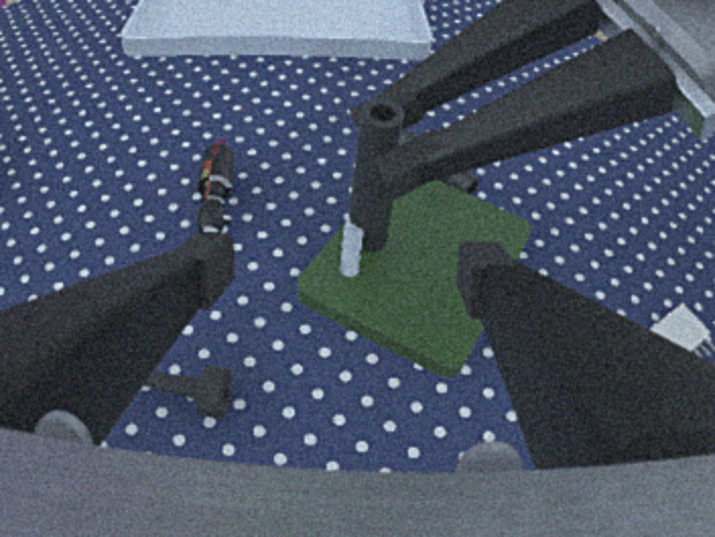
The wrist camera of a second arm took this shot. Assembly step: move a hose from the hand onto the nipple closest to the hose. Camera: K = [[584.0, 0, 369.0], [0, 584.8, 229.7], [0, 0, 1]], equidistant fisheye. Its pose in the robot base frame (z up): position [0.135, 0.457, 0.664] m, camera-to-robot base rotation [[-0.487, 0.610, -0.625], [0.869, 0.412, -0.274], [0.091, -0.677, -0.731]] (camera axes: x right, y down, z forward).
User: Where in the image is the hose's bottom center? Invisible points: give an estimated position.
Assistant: (366, 215)
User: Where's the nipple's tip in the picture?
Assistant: (354, 221)
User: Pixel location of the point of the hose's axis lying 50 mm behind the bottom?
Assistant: (382, 115)
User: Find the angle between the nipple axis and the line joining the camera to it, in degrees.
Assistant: 44 degrees
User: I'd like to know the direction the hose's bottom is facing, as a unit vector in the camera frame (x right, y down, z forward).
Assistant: [-0.10, 0.60, 0.79]
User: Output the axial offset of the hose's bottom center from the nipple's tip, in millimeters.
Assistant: 3 mm
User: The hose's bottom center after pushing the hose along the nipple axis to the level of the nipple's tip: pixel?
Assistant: (365, 221)
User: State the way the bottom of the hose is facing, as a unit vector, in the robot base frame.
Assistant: [-0.08, -0.06, -1.00]
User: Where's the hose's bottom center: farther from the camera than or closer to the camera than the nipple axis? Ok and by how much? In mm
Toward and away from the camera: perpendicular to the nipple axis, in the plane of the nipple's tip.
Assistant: farther, 1 mm
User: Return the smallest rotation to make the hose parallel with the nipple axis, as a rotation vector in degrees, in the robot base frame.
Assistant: [3, -5, 0]
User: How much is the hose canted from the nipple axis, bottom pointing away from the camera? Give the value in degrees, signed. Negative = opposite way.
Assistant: +6
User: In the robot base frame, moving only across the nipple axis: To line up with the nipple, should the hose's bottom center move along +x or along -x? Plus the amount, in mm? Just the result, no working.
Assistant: +x, 2 mm
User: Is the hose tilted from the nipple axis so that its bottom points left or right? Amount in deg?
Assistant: left, 1 degree
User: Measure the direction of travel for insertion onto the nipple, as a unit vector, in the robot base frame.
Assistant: [0.00, 0.00, -1.00]
